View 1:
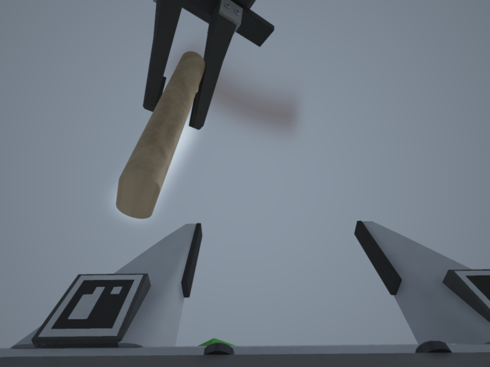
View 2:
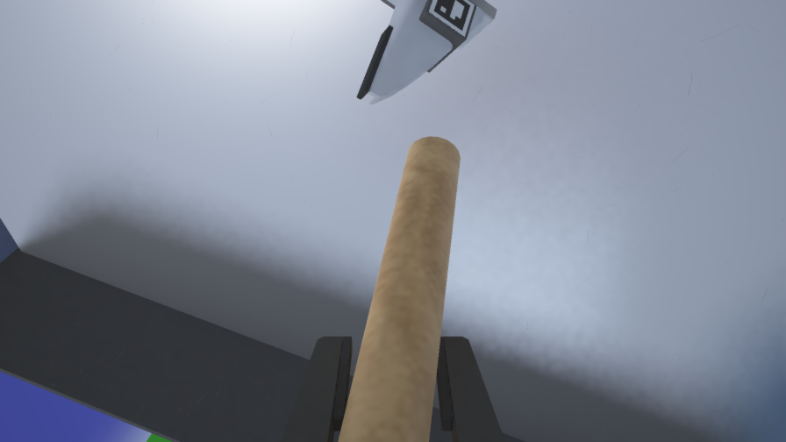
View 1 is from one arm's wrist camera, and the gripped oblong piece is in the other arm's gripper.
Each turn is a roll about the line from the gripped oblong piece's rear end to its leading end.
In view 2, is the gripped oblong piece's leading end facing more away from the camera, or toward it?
away
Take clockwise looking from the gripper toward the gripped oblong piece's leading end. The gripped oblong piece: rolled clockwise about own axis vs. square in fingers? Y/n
yes
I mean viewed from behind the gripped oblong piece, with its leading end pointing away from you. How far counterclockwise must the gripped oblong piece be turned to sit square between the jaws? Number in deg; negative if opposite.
8
